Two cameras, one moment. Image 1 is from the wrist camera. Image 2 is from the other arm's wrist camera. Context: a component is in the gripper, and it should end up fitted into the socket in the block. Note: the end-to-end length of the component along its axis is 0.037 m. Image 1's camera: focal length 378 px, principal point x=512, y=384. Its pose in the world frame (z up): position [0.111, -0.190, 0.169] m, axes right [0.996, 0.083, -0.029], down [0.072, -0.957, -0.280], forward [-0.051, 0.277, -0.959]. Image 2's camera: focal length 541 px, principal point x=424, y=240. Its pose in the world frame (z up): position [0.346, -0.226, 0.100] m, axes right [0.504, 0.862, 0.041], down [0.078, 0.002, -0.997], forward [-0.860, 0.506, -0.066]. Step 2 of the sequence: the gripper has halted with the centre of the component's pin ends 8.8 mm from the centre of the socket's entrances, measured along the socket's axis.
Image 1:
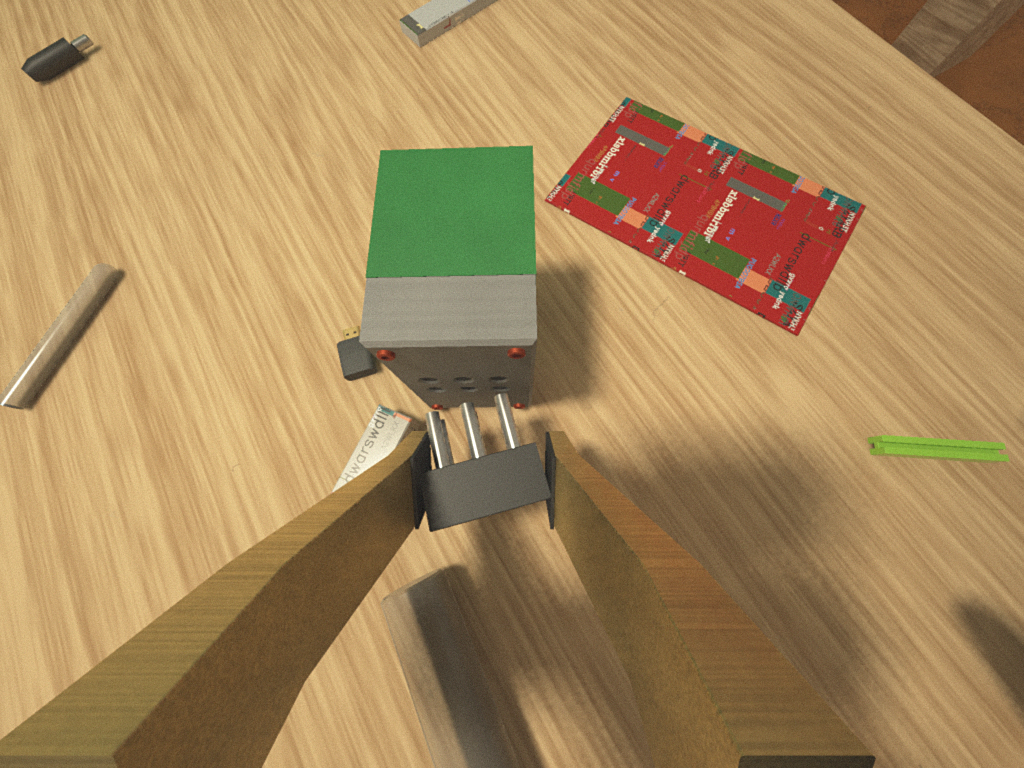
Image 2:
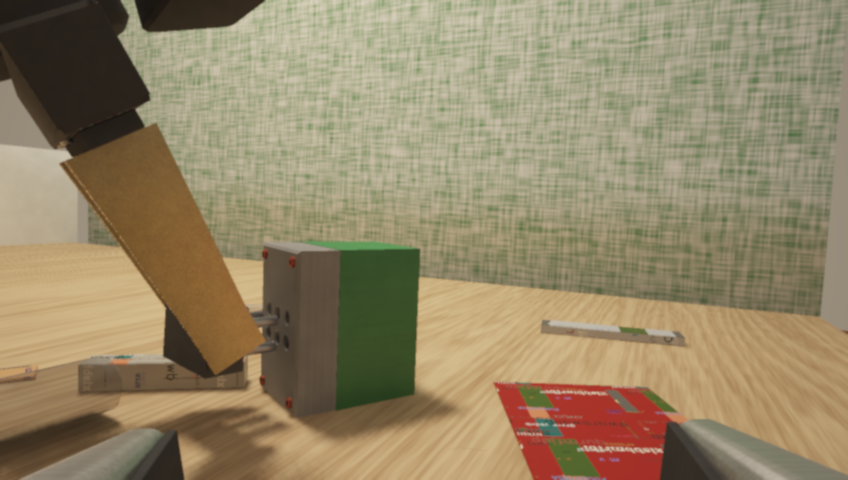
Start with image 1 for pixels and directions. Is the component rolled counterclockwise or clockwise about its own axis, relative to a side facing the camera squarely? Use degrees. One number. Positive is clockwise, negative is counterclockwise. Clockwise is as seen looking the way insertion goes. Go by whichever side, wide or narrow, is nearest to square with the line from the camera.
-3
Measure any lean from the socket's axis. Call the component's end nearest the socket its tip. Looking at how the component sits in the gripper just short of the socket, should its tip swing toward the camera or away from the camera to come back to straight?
Its tip should swing 4° toward the camera.
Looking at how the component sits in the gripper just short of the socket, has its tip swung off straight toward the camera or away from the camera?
Its tip has swung 4° away from the camera.
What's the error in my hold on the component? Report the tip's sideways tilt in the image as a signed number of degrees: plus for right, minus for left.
-14°
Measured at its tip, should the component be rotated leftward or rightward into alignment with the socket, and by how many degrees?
Rightward, 14°
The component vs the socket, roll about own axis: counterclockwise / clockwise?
Clockwise
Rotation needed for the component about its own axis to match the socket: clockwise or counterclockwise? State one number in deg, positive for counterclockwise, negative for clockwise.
2
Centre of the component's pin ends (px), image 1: x=468, y=409
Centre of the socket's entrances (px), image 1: x=465, y=385
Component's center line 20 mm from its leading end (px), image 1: x=481, y=464
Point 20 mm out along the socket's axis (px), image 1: x=464, y=440
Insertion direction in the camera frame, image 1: [0.00, -0.96, 0.28]
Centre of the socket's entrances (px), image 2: x=277, y=325
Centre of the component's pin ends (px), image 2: x=259, y=327
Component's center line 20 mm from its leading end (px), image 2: x=220, y=333
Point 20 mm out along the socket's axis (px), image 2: x=235, y=329
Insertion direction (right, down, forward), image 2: [0.81, -0.01, 0.58]
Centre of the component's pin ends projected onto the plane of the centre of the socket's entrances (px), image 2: x=277, y=326
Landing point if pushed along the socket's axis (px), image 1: x=469, y=385
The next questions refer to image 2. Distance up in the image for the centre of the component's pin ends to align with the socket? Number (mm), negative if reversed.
0.5
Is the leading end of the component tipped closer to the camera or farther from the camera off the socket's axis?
Farther
